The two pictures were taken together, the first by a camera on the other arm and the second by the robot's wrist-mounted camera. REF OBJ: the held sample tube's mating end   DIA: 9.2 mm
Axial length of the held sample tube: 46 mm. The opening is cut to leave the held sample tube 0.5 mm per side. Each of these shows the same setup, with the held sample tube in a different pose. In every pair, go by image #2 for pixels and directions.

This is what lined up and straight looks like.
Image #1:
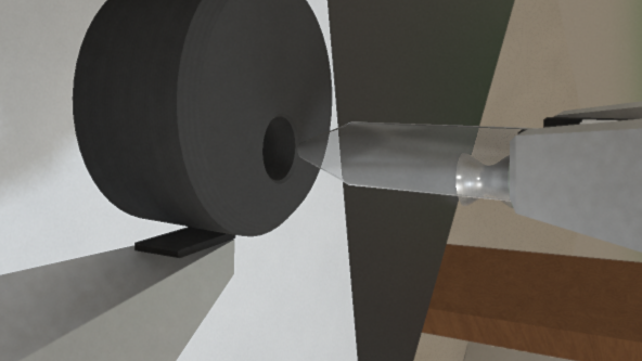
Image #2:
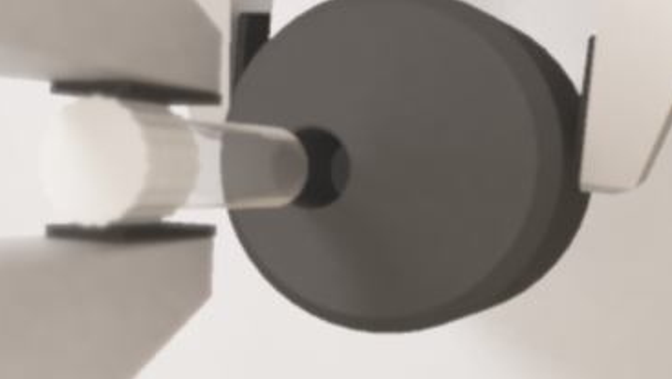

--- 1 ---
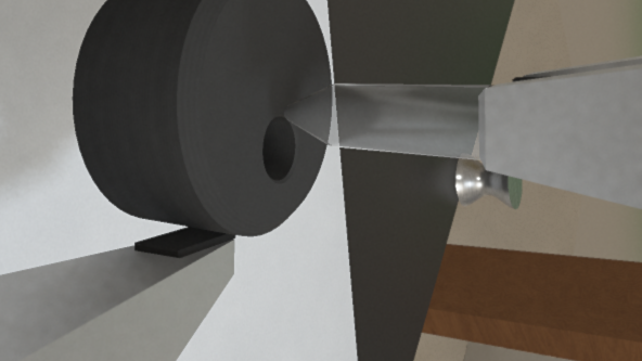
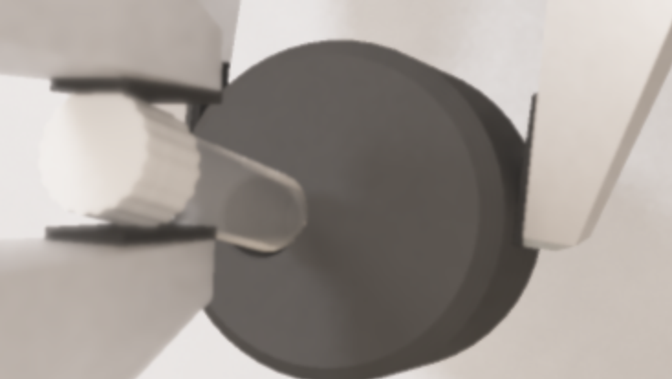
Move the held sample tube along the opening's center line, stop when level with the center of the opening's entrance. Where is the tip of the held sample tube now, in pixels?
(301, 221)

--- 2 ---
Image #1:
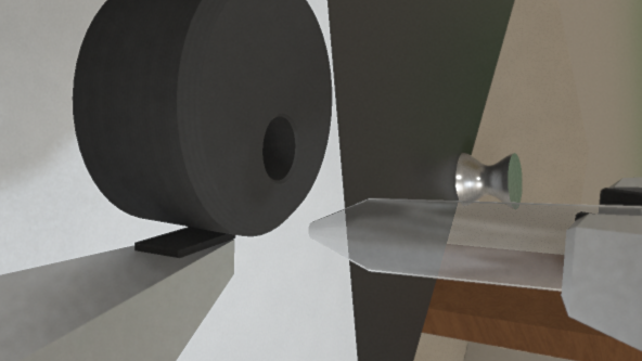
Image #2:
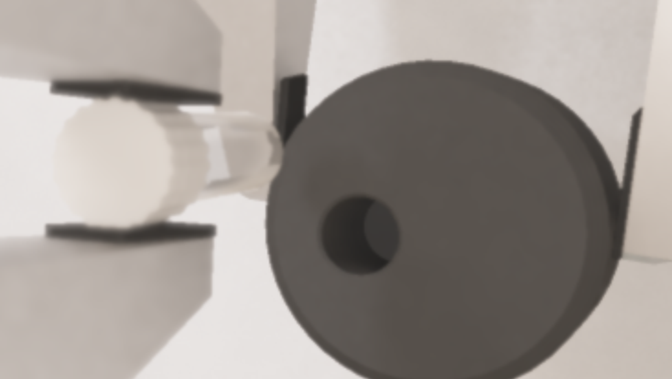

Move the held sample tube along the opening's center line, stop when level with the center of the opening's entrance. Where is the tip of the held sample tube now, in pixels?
(293, 150)

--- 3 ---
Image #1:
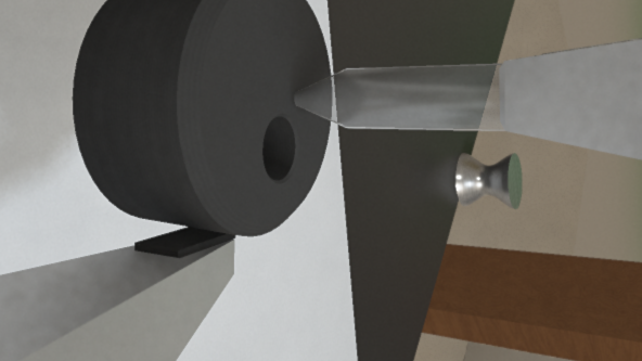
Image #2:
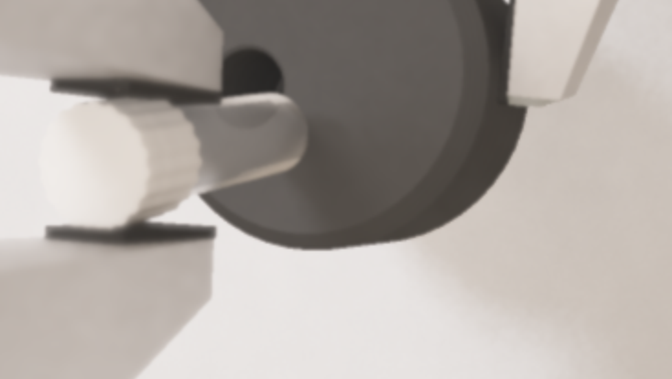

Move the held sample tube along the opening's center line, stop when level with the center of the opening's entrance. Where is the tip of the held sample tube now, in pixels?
(299, 128)

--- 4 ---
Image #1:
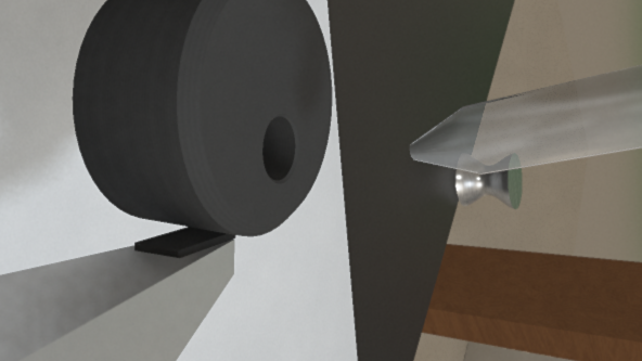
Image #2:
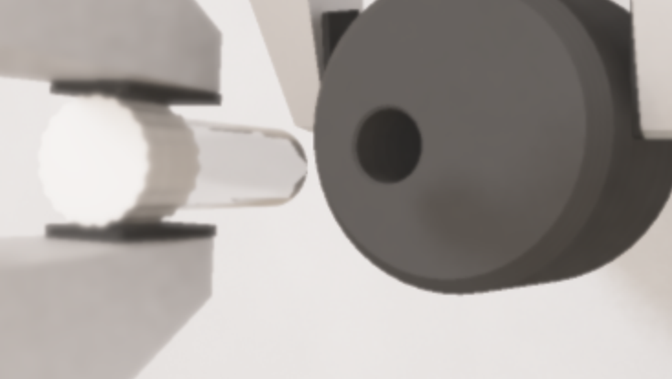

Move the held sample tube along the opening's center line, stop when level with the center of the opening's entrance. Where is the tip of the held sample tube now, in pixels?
(389, 167)

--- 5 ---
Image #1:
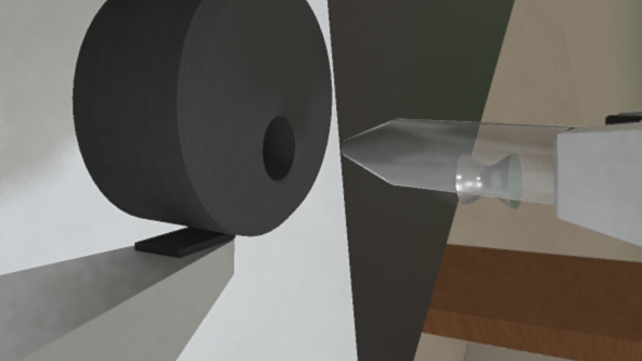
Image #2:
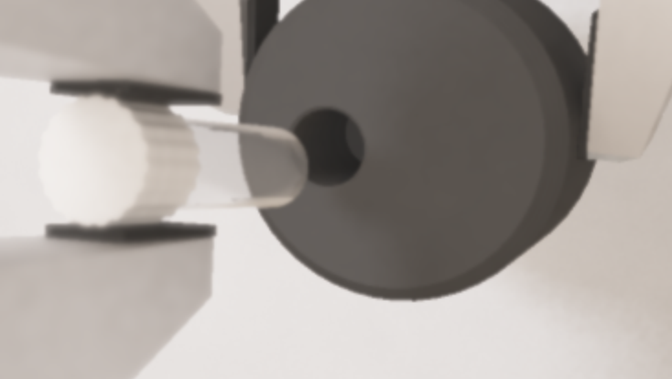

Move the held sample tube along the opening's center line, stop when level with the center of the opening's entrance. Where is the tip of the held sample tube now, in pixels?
(329, 158)
